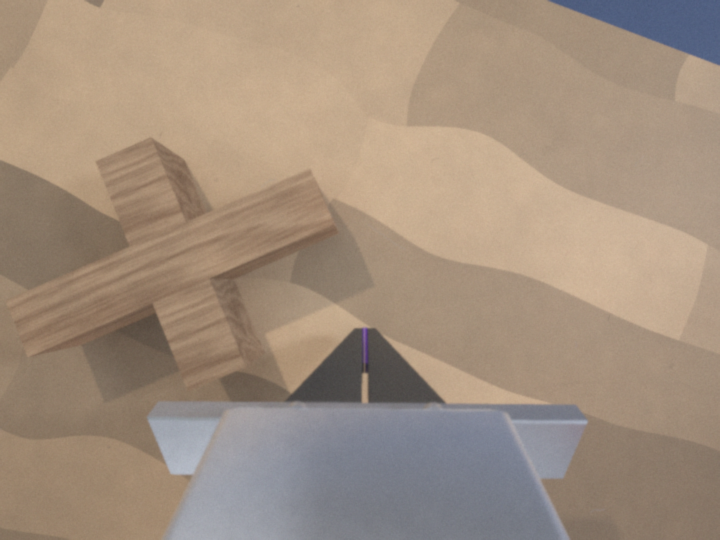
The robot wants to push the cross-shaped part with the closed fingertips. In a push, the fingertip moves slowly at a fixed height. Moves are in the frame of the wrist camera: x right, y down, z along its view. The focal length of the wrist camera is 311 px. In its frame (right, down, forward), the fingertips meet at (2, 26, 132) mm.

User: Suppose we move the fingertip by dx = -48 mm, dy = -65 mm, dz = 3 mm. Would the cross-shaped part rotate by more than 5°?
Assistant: Yes
